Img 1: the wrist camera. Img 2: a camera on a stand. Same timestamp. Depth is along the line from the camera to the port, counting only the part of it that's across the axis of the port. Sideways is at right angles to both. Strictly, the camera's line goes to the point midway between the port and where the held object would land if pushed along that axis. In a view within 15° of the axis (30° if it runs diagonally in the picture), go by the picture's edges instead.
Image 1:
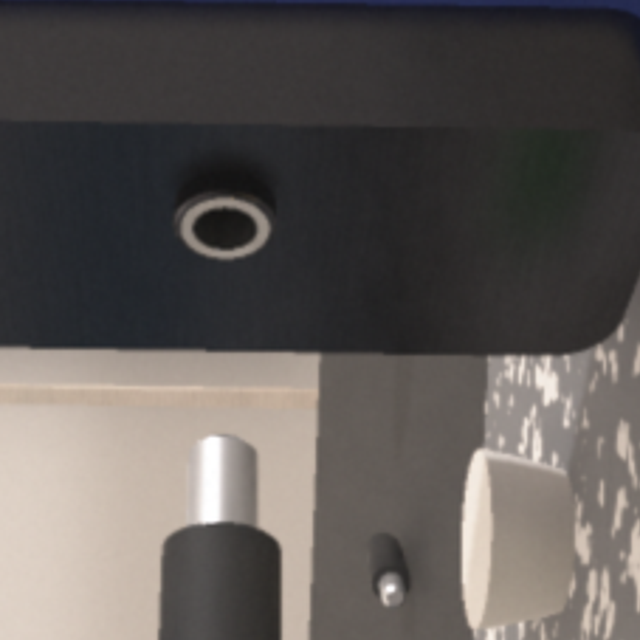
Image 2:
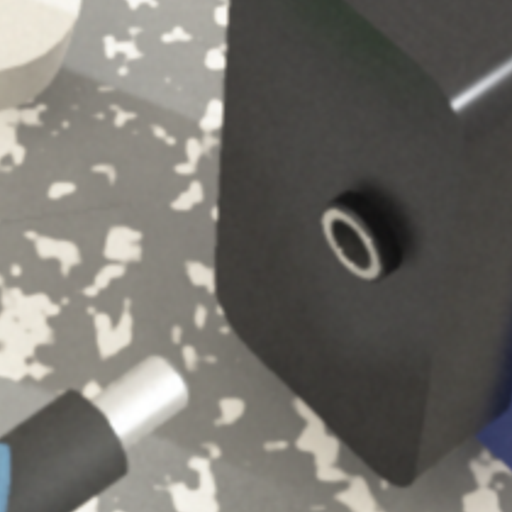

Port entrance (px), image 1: (225, 228)
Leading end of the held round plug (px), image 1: (223, 447)
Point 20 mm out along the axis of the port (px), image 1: (222, 356)
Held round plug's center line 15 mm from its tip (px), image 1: (221, 558)
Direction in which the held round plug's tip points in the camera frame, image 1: [0.02, -0.90, 0.44]
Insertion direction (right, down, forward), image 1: [0.02, -0.90, 0.44]
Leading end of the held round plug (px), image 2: (174, 376)
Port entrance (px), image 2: (351, 244)
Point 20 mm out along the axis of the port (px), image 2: (245, 319)
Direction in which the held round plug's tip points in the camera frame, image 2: [0.78, -0.46, 0.42]
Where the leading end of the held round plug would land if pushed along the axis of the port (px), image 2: (353, 248)
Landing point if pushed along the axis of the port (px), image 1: (227, 225)
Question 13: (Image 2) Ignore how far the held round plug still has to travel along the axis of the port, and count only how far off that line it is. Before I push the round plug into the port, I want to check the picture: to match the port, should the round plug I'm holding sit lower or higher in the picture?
higher
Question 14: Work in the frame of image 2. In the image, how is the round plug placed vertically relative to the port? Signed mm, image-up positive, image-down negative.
-0.6 mm
